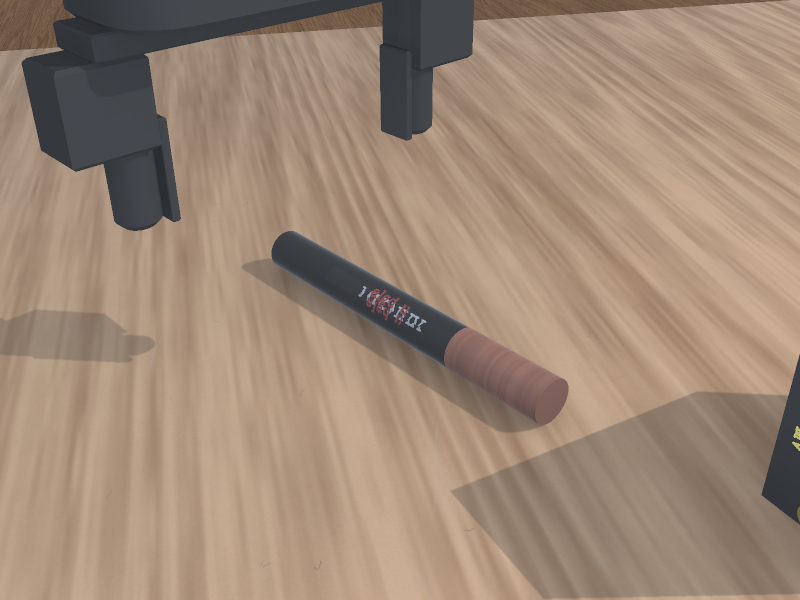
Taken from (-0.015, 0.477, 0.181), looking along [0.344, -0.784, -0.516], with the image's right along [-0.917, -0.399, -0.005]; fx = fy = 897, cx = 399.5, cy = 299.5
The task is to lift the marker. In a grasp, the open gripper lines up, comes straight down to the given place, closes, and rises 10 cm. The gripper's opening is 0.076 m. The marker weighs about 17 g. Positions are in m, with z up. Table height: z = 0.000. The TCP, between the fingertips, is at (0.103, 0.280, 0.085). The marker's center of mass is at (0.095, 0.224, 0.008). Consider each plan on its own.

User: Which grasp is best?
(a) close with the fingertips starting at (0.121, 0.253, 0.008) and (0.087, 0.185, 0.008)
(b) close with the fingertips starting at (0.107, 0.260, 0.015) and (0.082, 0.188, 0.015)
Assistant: (a)
